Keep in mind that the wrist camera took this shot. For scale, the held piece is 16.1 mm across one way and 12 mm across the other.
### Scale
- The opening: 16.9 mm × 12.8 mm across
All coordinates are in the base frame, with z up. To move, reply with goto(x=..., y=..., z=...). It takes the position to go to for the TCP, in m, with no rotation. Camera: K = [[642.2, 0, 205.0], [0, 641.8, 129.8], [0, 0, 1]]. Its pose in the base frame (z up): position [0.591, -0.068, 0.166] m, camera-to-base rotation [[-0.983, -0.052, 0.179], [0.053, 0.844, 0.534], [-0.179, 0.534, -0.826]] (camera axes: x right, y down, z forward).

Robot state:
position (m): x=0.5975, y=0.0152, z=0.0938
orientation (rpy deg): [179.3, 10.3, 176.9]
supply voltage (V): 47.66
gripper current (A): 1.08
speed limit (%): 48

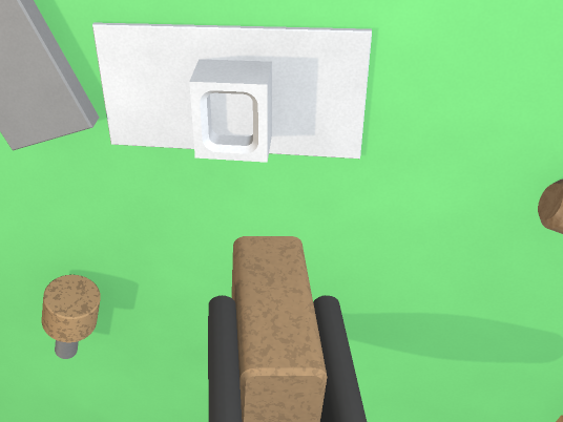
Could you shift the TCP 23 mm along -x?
goto(x=0.5745, y=0.0152, z=0.0938)
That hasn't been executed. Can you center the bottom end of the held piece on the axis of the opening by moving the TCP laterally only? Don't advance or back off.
goto(x=0.6143, y=0.0266, z=0.0938)
